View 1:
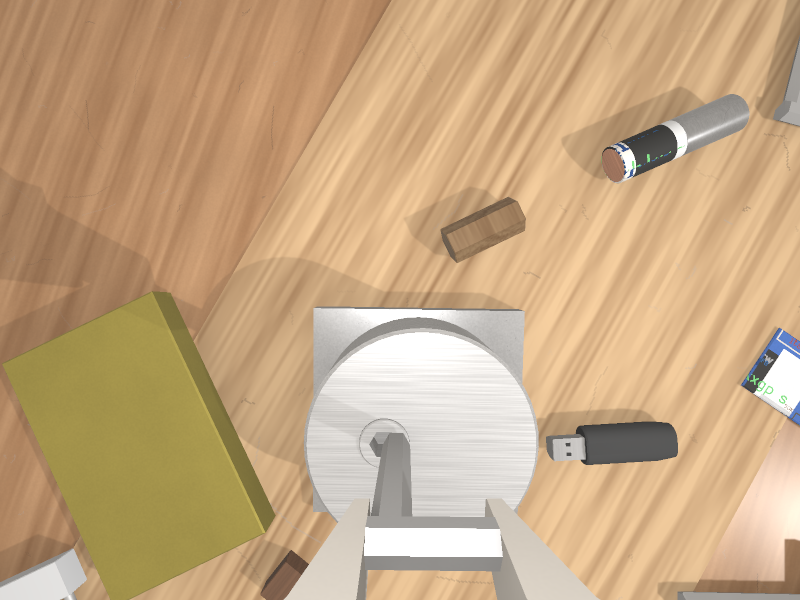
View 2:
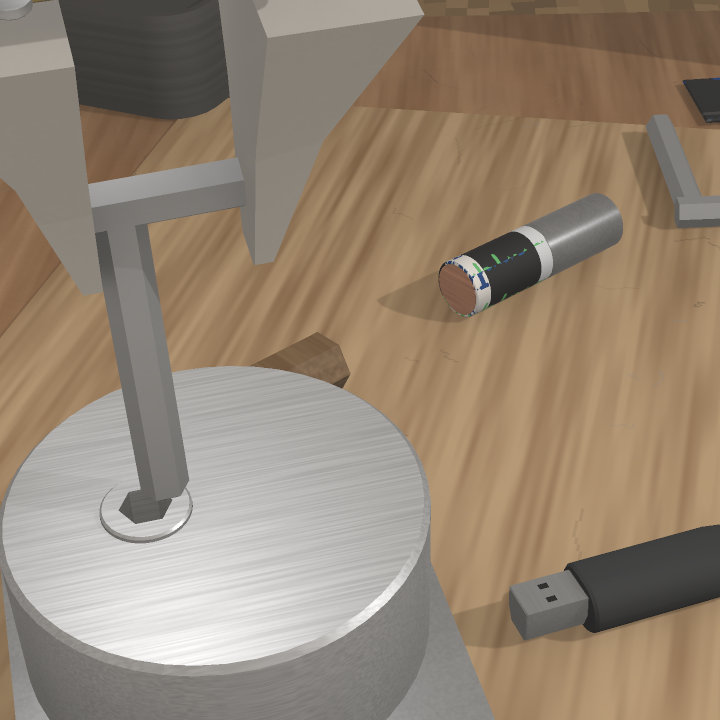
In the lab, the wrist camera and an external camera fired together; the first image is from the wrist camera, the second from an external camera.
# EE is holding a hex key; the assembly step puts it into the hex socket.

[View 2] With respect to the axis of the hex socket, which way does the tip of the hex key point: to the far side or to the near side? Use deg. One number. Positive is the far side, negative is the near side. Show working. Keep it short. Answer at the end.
If it were straight, the hex key would be seen about 46° from end-on
It's seen about 52° from end-on
Its back end leans 52 - 46 = 6° to the far side, so its tip points to the near side
Answer: -6
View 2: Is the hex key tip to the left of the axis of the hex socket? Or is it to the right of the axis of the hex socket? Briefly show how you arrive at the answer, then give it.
Tip at [165, 487], hex socket at [145, 505]
Gap along the axis ≈ 2.0 mm
Pushed straight in, it lands at [166, 496]
Its miss has a component of 22.4 px right
Scale that way ≈ 6.15 px/mm
Offset = 22.4 / 6.15 = 3.6 mm
Answer: Right
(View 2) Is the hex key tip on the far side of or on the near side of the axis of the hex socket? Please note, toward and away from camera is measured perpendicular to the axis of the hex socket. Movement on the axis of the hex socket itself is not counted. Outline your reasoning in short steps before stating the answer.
View 2: tip at [165, 487], hex socket at [145, 505]
View 1: tip at [396, 444], hex socket at [384, 444]
Let g be the gap along the axis, d the offset away from view 2's camera, and s the offset to the right in view 2
s ≈ 3.6 mm
In view 2 it looks 2.3 mm out along the axis: 0.72 g + 0.7 d - 0.01 s = 2.3
In view 1 it looks -0.4 mm out along the axis: 0.39 g - 0.92 d - 0.02 s = -0.4
Solving: g = 2.1 mm, d = 1.2 mm
Answer: Far side
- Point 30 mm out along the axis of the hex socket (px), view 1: [379, 498]
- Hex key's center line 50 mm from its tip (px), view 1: [390, 534]
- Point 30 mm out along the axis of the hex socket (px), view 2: [122, 363]
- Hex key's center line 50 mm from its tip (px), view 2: [118, 220]
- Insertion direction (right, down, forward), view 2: [0.02, 0.77, 0.63]
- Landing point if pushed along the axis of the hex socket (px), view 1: [396, 441]
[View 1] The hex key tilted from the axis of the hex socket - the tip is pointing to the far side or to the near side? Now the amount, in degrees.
Far side, 5°
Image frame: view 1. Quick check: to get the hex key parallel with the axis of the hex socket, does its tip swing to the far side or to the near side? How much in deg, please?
Near side, 5°
